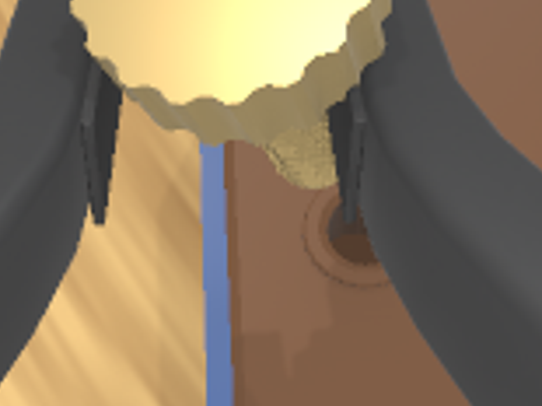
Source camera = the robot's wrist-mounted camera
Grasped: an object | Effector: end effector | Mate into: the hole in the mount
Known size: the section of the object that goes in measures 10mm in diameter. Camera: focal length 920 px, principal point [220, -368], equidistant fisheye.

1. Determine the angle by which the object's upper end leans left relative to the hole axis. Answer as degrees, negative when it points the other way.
11
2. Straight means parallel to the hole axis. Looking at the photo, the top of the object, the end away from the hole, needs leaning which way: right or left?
right
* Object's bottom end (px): [316, 151]
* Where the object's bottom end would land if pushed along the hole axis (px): [308, 213]
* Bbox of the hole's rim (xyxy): [327, 191, 406, 263]
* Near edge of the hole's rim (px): [359, 262]
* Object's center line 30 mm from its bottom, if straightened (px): [329, 42]
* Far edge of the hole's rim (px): [375, 192]
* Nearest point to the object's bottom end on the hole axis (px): [388, 167]
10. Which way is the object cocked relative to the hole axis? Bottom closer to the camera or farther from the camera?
Farther
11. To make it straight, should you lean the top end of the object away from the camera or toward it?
away
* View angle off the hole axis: 15 deg
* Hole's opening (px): [367, 227]
